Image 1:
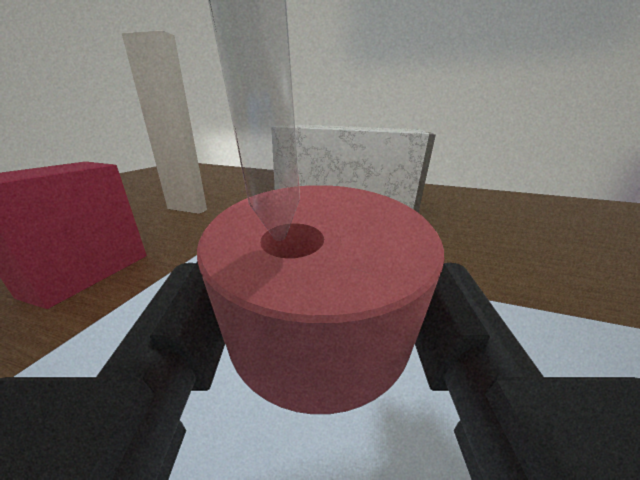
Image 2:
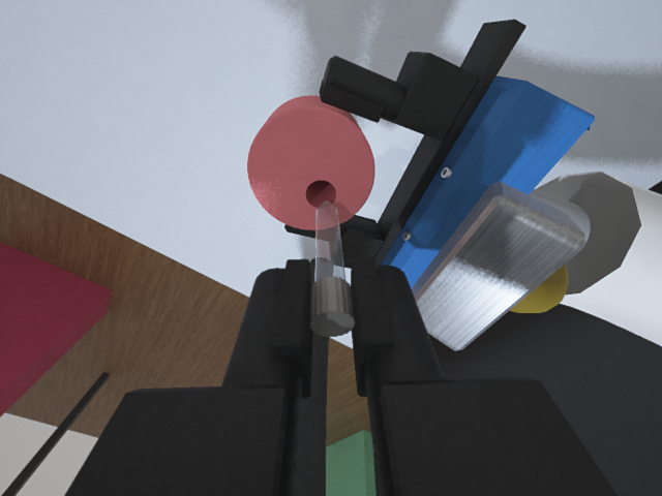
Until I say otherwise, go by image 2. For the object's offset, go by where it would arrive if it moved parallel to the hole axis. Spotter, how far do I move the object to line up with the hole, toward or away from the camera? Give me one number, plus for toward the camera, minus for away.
+2.8 mm

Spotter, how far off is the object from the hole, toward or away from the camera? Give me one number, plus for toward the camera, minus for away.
-2.8 mm

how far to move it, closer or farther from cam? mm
closer, 2.8 mm

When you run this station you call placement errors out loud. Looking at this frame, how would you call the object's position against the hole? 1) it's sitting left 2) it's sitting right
2

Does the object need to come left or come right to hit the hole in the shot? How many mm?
Left, 2.1 mm

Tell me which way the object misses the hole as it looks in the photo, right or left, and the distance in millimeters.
Right, 2.1 millimeters

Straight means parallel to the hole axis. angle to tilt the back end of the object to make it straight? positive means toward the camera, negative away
+2°

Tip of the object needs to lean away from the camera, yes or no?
Yes

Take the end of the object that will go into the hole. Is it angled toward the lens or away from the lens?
Toward the lens
